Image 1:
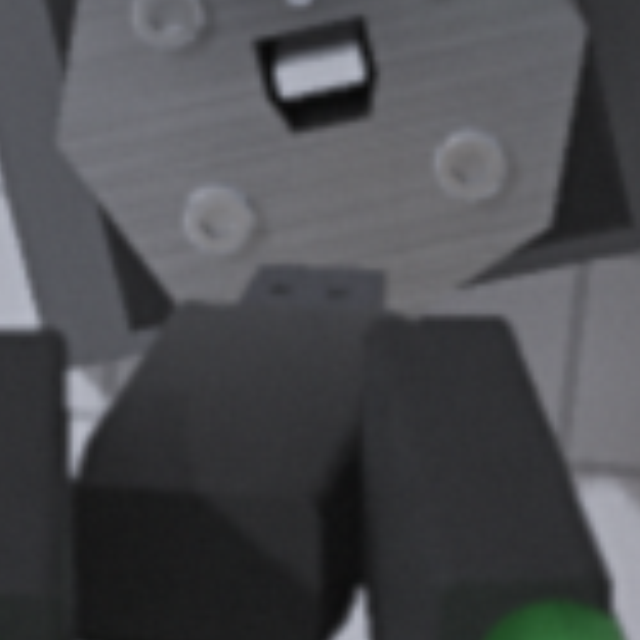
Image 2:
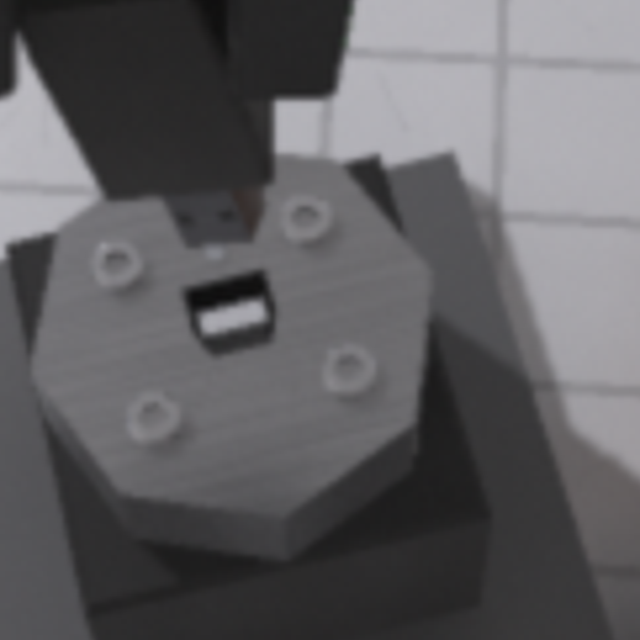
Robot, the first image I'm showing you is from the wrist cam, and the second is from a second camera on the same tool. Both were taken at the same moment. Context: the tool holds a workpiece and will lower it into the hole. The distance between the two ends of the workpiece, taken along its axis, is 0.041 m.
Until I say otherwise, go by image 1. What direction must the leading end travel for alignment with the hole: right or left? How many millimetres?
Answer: left, 0.9 mm

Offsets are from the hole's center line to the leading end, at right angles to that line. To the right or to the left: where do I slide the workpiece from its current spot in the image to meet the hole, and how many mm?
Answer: To the left, 0.9 mm

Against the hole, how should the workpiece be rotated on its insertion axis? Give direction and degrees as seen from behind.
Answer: Anticlockwise 13°

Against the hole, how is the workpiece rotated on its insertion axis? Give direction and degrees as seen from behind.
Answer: Clockwise 13°

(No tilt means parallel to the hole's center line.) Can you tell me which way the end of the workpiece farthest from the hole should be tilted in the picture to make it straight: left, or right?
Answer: Right

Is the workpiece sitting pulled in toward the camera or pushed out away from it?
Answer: Pushed out away from the camera, 5.8 mm.

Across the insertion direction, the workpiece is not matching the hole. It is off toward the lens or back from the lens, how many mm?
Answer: Back from the lens, 5.8 mm.

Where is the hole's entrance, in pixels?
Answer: [319, 77]

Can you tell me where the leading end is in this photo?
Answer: [324, 320]

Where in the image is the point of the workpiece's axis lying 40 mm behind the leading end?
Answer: [198, 565]

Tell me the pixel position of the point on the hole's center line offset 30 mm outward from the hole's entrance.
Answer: [315, 194]

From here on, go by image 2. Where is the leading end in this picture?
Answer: [219, 207]

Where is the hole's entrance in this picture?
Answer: [232, 314]

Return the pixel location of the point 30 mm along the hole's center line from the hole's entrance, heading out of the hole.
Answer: [216, 185]

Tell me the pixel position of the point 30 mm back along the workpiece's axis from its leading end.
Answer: [138, 31]

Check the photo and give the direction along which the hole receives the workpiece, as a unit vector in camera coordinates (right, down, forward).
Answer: [0.09, 0.50, 0.86]

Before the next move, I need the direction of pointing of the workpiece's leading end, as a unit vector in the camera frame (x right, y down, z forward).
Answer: [0.23, 0.51, 0.83]

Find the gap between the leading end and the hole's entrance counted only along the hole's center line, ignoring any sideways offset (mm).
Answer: 38.1 mm

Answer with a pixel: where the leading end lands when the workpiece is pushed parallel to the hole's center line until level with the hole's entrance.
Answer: [240, 369]

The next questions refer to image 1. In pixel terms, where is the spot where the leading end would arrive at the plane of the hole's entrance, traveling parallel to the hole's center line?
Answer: [328, 151]

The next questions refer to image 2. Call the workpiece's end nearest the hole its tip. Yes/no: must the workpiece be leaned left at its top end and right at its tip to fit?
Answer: no
